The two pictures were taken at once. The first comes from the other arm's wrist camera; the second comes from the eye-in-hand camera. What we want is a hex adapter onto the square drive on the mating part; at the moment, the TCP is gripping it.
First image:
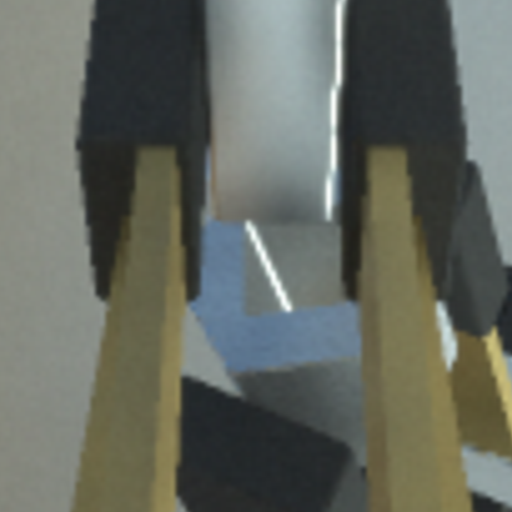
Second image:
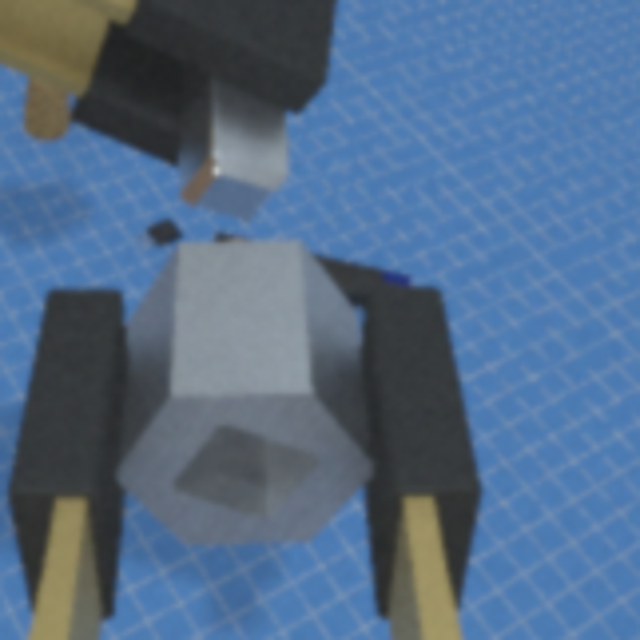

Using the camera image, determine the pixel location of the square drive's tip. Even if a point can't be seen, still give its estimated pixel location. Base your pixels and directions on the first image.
(271, 174)
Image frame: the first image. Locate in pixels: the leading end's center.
(295, 258)
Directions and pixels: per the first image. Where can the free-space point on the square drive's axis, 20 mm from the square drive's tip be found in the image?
(271, 253)
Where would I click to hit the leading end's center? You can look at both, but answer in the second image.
(242, 315)
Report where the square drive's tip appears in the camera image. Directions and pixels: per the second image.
(233, 198)
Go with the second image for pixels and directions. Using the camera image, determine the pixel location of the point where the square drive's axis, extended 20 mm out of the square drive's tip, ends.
(233, 316)
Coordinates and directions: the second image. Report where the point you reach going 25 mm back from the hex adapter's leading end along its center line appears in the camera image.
(244, 466)
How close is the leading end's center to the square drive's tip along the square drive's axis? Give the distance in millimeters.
21.3 mm
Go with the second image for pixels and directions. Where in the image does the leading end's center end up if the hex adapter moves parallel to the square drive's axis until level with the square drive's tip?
(241, 187)
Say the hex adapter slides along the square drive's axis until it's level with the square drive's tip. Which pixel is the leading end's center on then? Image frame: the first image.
(298, 175)
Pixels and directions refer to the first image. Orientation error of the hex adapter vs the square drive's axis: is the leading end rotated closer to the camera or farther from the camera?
farther
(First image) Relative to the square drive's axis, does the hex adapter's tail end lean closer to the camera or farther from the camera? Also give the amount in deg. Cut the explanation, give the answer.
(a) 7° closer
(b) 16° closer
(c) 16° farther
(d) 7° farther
a
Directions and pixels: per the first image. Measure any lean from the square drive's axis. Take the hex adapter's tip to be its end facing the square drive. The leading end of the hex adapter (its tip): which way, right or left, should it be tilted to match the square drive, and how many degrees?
Right, 14°
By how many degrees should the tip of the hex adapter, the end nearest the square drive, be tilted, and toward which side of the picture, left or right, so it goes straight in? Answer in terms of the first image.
14° to the right
